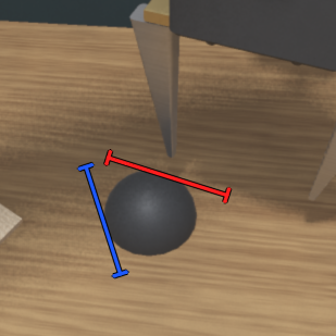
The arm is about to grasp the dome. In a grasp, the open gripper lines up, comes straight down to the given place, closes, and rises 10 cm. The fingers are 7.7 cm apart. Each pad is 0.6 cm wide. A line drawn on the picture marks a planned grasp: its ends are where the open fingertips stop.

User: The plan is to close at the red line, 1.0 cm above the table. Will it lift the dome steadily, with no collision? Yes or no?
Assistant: No
